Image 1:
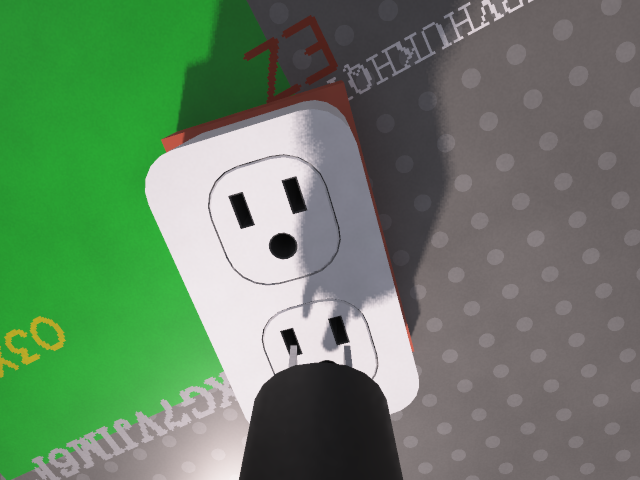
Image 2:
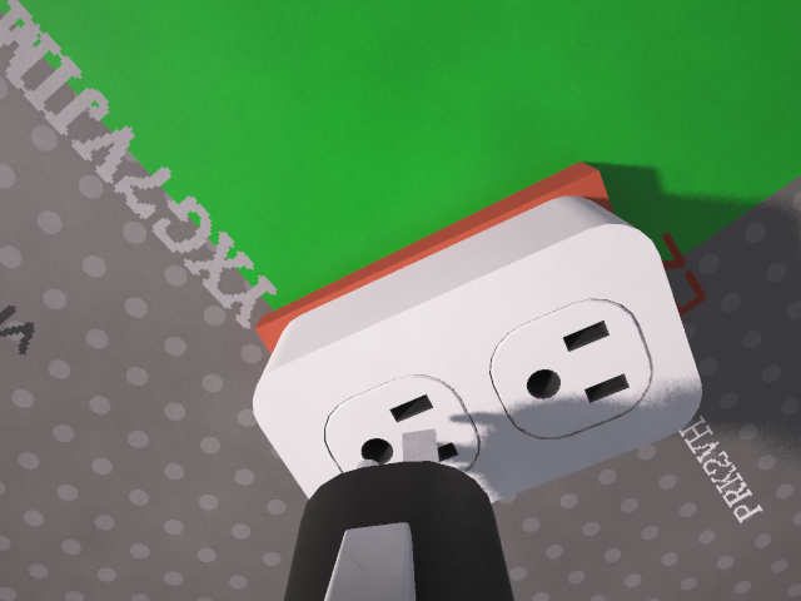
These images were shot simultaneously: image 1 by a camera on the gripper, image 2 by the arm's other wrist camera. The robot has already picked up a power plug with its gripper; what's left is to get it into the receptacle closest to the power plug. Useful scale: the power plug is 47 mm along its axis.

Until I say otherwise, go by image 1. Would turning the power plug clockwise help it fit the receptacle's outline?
No.
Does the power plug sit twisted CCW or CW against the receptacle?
It sits twisted 17° CW.
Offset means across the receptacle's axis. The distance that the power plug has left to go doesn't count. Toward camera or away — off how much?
0.8 mm away from the camera.
